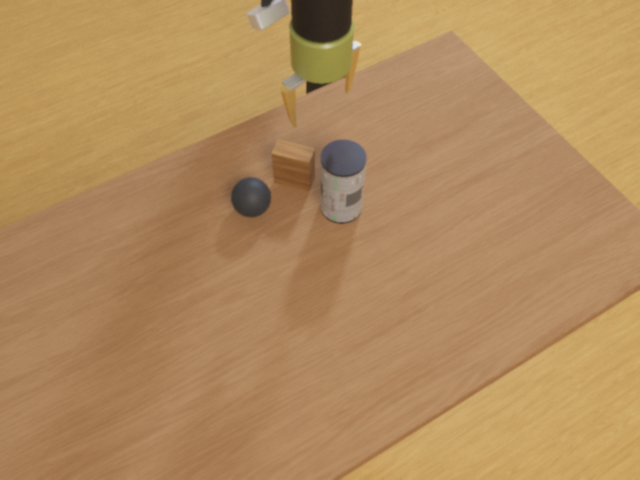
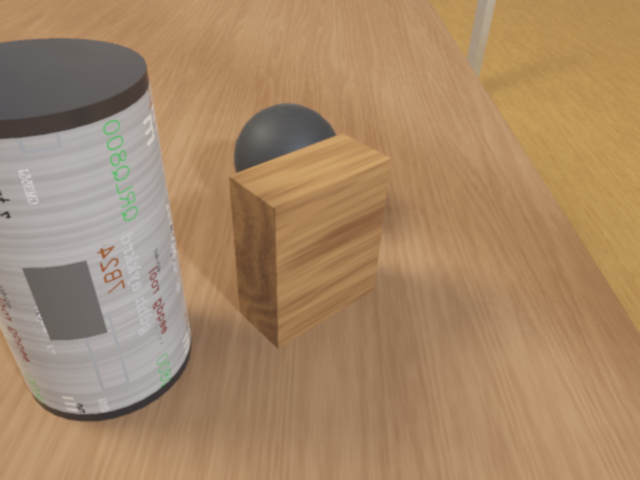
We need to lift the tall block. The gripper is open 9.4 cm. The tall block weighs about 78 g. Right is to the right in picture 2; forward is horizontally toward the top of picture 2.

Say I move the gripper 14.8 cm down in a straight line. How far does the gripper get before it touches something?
About 13.7 cm
